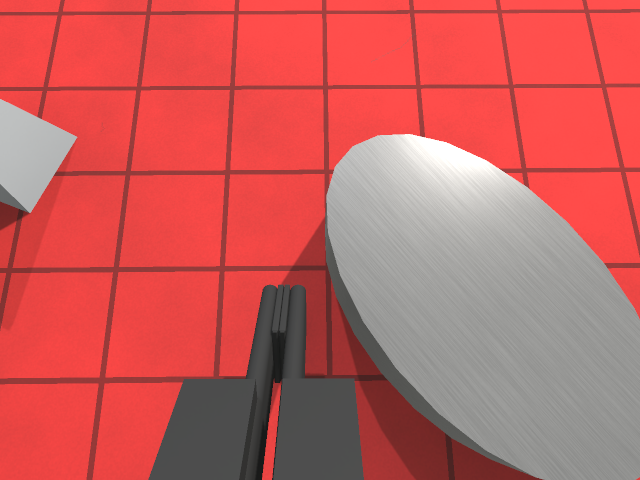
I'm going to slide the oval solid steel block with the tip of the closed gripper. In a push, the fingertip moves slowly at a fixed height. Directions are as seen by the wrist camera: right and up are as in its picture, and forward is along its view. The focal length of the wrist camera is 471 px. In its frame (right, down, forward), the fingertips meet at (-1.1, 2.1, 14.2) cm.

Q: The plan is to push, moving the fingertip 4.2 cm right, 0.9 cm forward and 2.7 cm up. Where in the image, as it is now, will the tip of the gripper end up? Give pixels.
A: (417, 220)

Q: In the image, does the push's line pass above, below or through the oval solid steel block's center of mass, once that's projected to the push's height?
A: Above it

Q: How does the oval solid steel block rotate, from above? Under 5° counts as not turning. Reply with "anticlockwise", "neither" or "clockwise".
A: clockwise

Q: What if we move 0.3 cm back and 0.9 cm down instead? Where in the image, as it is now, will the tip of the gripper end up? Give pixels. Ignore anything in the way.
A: (284, 340)

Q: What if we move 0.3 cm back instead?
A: (284, 310)
